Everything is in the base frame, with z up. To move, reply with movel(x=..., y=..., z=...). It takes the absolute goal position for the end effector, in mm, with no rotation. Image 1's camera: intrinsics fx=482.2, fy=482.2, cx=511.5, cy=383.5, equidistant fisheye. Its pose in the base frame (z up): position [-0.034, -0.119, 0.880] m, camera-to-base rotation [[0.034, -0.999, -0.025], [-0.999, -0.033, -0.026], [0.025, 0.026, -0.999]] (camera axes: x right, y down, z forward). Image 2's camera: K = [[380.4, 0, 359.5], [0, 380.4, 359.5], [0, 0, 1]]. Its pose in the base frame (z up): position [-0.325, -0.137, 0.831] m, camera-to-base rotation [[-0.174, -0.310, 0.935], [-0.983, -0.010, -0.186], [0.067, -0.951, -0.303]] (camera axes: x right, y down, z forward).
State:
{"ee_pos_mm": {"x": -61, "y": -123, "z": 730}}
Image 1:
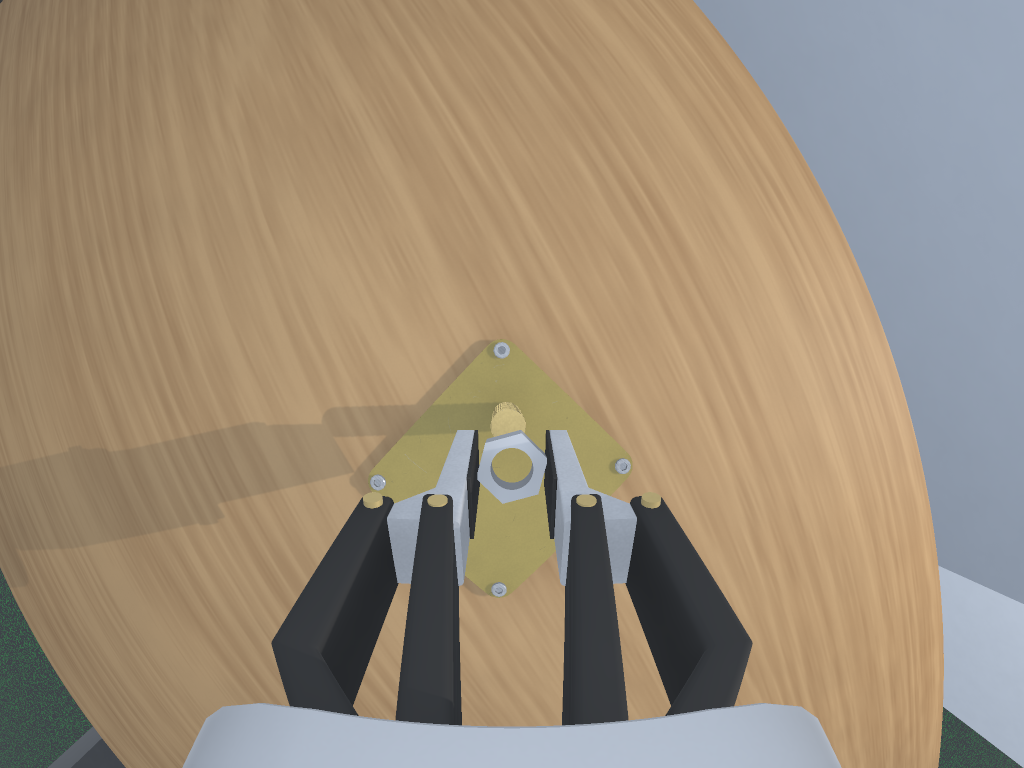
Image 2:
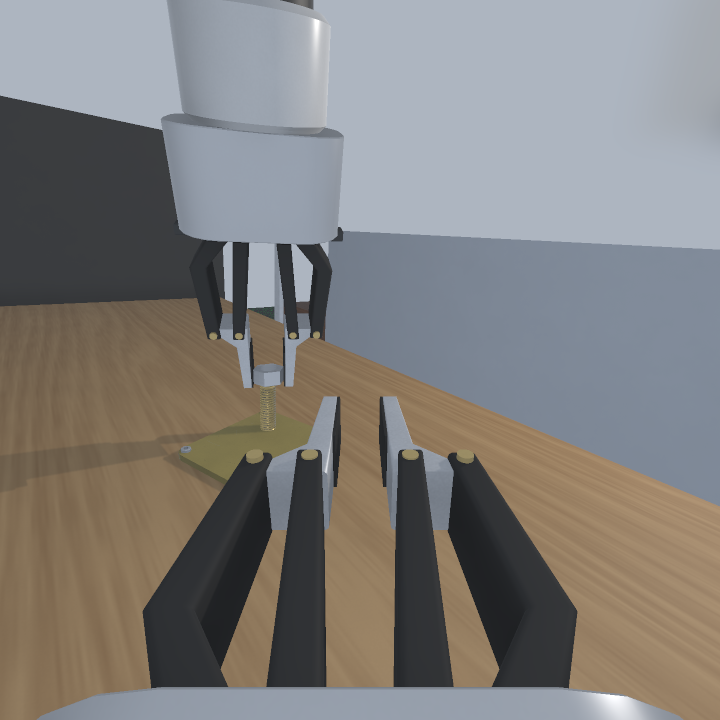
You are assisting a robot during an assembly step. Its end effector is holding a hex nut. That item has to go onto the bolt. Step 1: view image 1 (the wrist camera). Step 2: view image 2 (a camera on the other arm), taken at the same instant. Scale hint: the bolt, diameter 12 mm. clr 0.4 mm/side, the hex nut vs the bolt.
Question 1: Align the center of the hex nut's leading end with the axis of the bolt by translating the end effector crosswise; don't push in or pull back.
movel(x=-50, y=-122, z=730)
